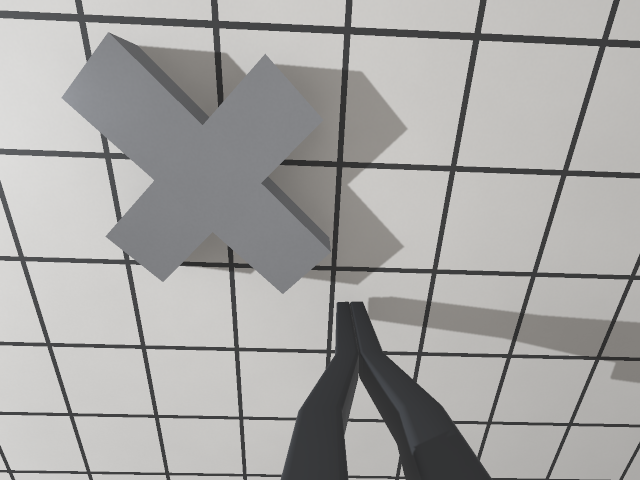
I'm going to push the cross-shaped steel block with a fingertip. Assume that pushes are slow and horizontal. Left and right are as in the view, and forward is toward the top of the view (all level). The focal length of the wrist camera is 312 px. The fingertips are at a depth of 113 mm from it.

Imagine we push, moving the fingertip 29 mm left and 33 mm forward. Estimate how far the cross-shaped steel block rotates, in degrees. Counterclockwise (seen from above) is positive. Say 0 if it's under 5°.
0
